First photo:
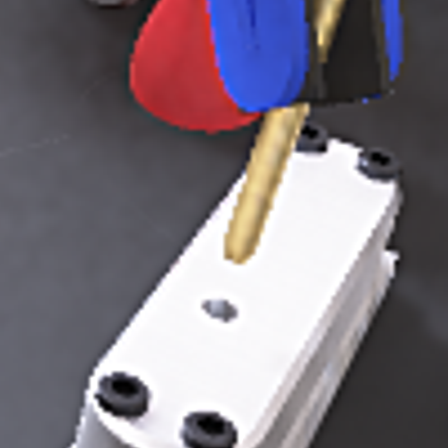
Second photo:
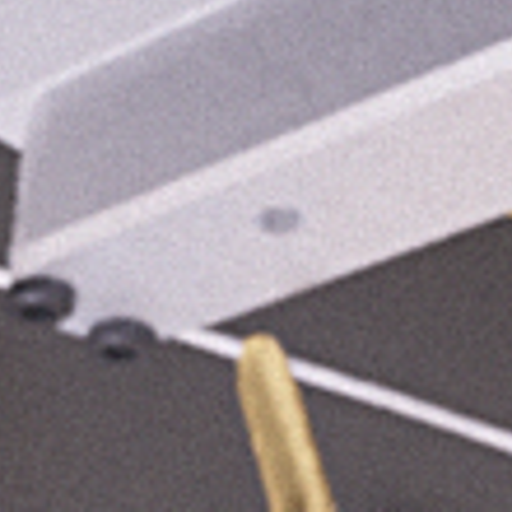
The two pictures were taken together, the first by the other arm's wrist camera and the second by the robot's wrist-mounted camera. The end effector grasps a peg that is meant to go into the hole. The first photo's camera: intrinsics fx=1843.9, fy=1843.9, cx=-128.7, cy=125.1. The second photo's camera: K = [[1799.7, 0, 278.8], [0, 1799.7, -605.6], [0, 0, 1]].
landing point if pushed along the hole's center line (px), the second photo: (257, 233)
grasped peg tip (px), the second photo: (256, 349)
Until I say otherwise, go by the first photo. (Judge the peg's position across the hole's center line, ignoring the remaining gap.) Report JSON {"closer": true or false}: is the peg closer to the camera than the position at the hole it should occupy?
{"closer": true}
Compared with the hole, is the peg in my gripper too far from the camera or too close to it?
It's too close to the camera.
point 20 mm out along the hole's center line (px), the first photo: (256, 188)
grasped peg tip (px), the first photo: (235, 261)
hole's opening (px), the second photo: (279, 220)
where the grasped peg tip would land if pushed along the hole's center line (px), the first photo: (216, 322)
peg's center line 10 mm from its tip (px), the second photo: (287, 455)
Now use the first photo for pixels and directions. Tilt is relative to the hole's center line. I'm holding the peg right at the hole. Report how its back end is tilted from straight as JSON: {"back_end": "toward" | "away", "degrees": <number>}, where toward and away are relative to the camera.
{"back_end": "away", "degrees": 21}
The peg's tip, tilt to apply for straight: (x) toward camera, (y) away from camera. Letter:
y
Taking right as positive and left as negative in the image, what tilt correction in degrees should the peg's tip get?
3°
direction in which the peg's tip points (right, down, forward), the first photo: [-0.28, 0.94, 0.21]
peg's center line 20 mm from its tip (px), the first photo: (284, 117)
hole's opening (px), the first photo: (220, 309)
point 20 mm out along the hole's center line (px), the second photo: (281, 460)
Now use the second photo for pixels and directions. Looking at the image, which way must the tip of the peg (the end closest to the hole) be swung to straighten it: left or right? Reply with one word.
right
